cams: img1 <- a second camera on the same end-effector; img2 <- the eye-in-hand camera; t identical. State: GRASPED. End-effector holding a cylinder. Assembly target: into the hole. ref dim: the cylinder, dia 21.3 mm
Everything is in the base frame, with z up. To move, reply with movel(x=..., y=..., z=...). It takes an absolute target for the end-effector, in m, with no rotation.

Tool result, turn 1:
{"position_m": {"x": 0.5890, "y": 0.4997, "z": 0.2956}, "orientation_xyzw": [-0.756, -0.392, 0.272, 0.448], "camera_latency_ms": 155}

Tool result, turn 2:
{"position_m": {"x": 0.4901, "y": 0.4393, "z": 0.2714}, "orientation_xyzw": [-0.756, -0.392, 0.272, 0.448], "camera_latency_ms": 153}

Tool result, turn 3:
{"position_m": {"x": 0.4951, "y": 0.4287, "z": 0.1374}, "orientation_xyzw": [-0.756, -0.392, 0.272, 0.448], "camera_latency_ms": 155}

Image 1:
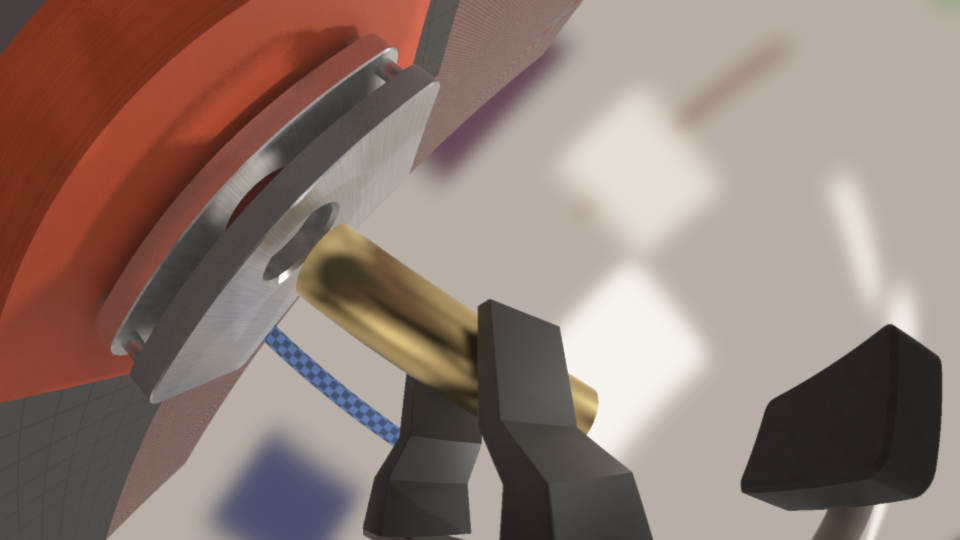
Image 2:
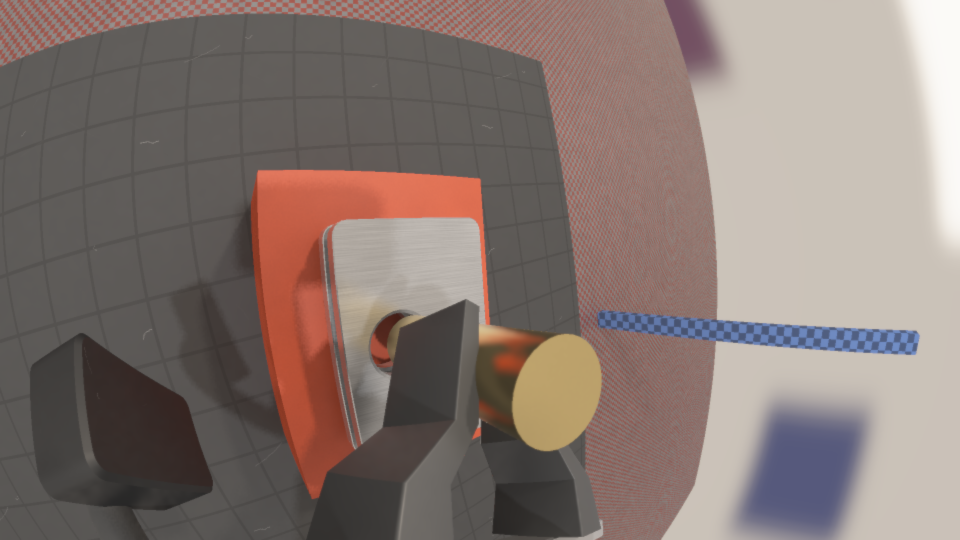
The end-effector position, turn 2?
{"x": 0.4901, "y": 0.4393, "z": 0.2714}

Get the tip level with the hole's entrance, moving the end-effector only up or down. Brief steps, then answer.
Now at {"x": 0.4951, "y": 0.4287, "z": 0.1374}
Move by {"x": 0.0000, "y": 0.0000, "z": -0.0063}
x: 0.4951 + 0.0000 = 0.4951
y: 0.4287 + 0.0000 = 0.4287
z: 0.1374 - 0.0063 = 0.1311
Final answer: movel(x=0.4951, y=0.4287, z=0.1311)

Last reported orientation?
[-0.756, -0.392, 0.272, 0.448]
